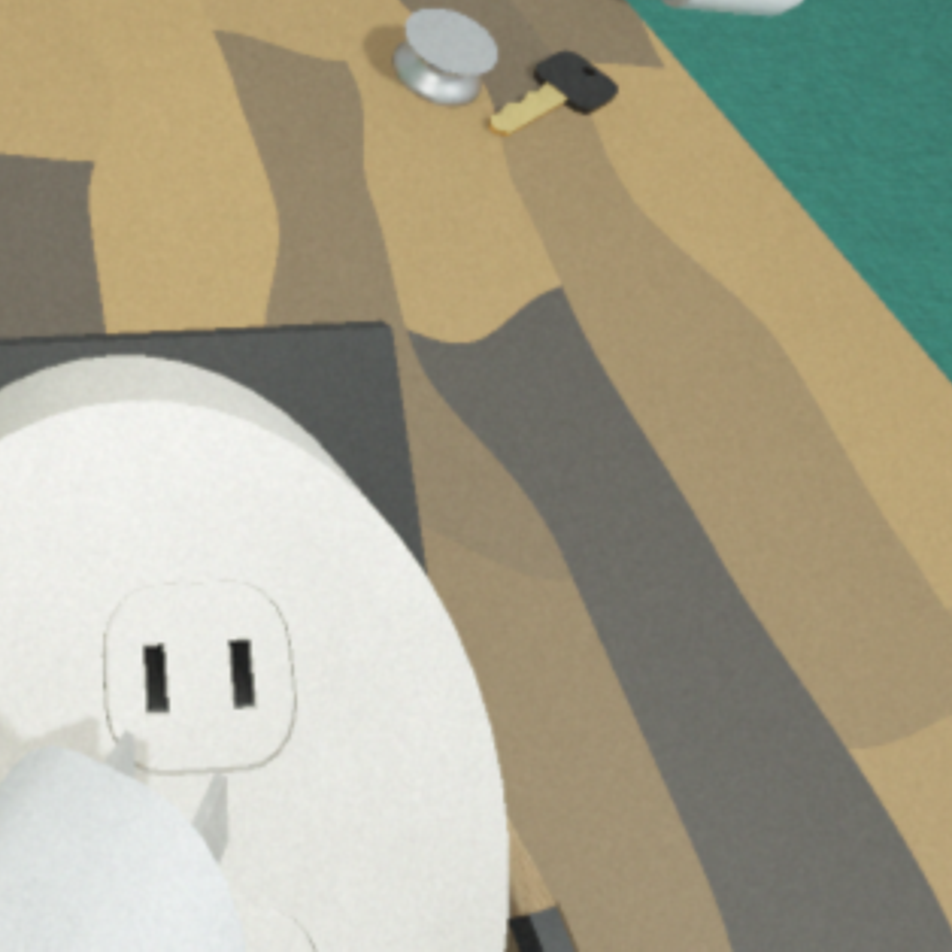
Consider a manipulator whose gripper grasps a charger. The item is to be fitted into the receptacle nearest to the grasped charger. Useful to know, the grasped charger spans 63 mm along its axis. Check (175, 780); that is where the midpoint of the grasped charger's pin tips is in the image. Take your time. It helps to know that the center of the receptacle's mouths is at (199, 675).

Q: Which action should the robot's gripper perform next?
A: Tilt the charger's tail end 30 degrees right and 12 degrees away from the camera, pivoting on its tip. Twist it 3 degrees counterclockwise, as seen from its tail end. Shift the charger 6.9 mm right and 3.3 mm toward the camera. Then slide it straight in.
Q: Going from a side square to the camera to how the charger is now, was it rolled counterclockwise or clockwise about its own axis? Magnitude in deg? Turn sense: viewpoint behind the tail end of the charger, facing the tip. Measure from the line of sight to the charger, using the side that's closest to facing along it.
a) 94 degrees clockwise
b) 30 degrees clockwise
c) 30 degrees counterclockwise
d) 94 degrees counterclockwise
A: c
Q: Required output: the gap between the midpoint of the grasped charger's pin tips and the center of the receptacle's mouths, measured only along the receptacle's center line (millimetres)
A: 10.3
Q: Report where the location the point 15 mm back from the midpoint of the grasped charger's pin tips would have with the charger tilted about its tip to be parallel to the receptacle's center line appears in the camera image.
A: (202, 893)
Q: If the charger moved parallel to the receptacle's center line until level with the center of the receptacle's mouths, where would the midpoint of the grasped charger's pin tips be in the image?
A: (161, 719)
